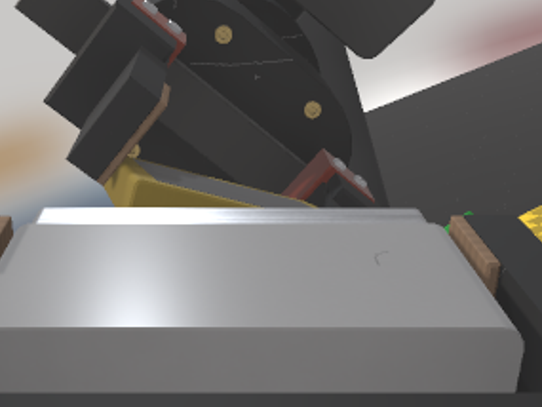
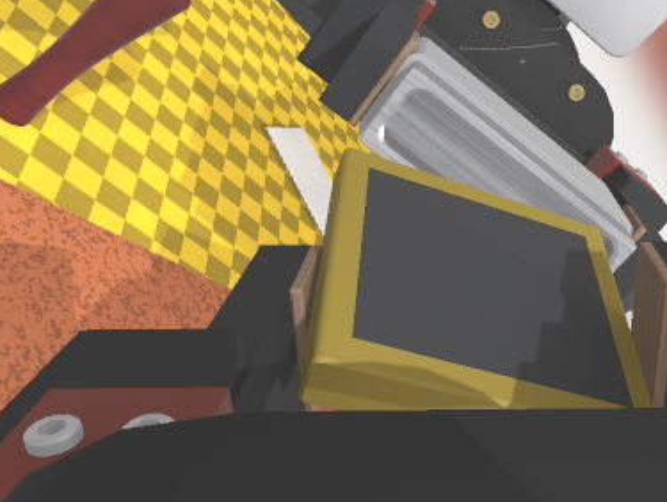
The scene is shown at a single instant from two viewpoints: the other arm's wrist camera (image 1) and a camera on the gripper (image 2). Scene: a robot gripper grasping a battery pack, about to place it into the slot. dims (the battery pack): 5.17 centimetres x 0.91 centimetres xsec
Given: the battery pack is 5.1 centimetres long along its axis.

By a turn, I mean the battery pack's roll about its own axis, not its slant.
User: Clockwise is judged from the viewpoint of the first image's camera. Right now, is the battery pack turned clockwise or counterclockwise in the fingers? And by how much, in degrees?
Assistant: 23° counterclockwise
